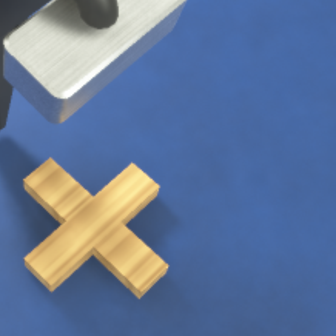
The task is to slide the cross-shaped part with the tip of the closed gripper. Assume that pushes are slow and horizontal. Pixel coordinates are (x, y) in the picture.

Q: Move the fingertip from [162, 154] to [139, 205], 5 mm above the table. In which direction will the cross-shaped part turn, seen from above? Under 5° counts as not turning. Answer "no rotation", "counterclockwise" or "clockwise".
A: clockwise
